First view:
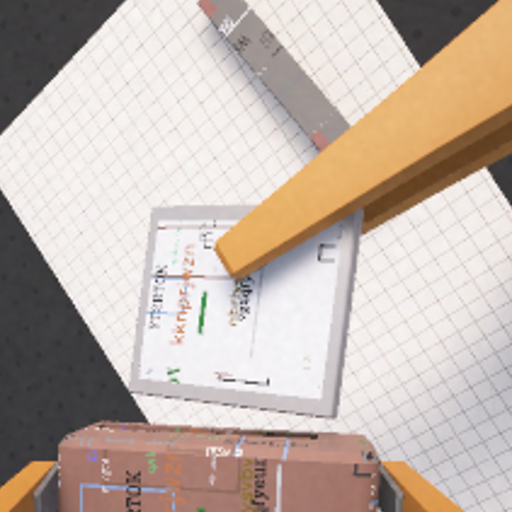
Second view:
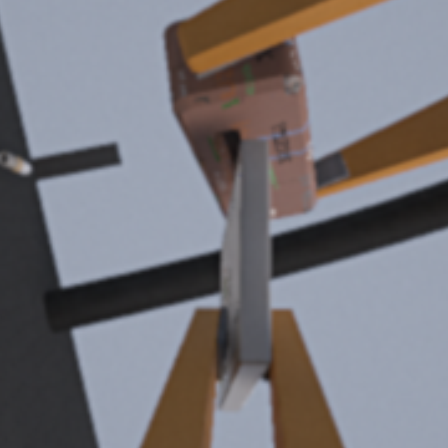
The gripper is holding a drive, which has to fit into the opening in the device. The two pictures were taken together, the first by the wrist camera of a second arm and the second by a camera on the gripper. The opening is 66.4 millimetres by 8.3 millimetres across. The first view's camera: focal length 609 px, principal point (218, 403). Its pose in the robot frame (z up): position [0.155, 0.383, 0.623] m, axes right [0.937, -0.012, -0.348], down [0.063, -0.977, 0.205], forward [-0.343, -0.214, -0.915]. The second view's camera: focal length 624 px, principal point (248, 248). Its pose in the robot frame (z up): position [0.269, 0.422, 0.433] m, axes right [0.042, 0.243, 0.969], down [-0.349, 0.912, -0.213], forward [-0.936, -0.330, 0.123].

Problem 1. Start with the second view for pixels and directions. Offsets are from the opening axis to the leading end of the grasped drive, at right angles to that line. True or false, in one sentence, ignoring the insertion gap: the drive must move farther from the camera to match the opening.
True, it must move farther from the camera.
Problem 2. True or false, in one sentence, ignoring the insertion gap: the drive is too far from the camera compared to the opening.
False, it is not too far from the camera.
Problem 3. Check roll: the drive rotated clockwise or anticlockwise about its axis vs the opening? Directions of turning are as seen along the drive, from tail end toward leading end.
clockwise
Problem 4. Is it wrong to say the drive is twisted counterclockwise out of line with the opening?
Yes
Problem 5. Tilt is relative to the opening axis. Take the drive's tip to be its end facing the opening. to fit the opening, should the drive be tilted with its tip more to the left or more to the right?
left
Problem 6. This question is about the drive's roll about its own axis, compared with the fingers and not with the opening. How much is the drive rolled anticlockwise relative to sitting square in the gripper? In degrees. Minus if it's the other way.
-6
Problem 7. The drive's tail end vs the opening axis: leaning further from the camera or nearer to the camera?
nearer
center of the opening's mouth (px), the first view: (205, 431)
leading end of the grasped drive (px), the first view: (226, 405)
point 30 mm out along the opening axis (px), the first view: (207, 330)
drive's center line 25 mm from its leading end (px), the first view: (236, 322)
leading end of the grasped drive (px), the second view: (242, 197)
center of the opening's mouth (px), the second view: (242, 182)
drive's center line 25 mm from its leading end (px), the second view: (241, 273)
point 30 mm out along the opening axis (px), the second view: (256, 270)
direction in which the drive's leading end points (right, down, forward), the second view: [0.01, -0.92, 0.40]
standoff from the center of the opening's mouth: 0.0079 m
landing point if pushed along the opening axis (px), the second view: (238, 174)
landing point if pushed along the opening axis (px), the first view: (225, 432)
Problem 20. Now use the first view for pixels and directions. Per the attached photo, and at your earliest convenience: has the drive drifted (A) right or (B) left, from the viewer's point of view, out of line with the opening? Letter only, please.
A
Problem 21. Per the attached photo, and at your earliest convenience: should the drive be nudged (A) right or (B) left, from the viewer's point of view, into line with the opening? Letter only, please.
B
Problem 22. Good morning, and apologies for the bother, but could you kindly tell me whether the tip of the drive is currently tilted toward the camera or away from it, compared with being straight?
Toward
